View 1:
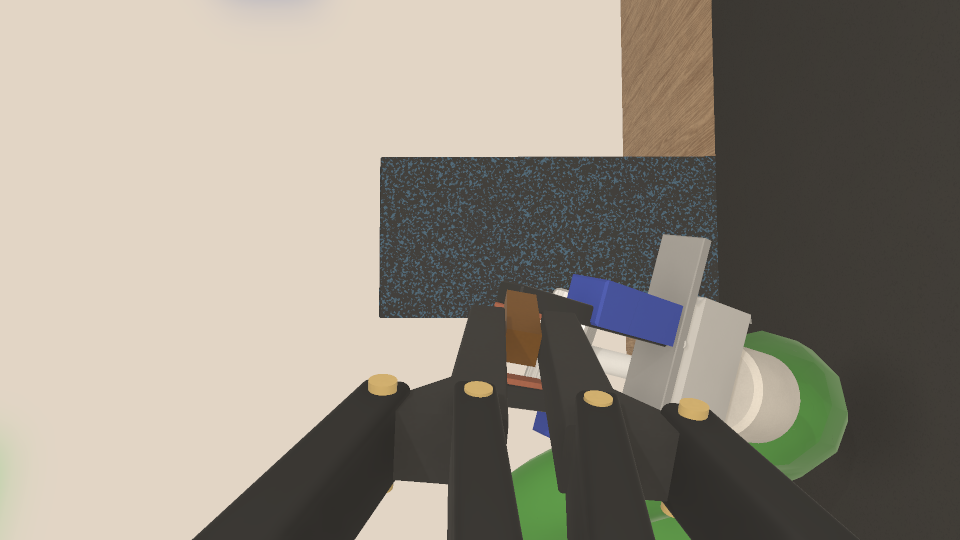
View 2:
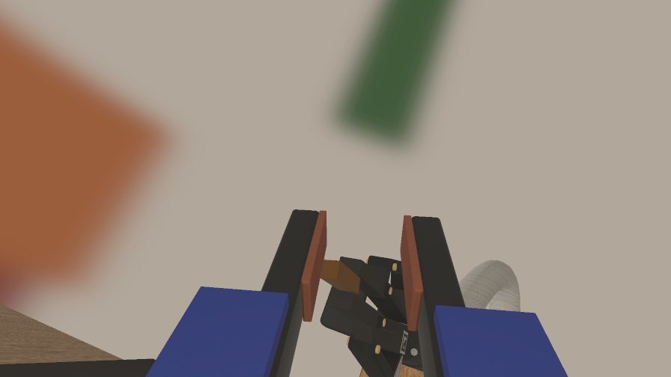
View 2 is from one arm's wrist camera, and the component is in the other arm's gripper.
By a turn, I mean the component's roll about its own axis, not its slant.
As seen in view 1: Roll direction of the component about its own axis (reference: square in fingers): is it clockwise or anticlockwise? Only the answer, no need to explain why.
clockwise
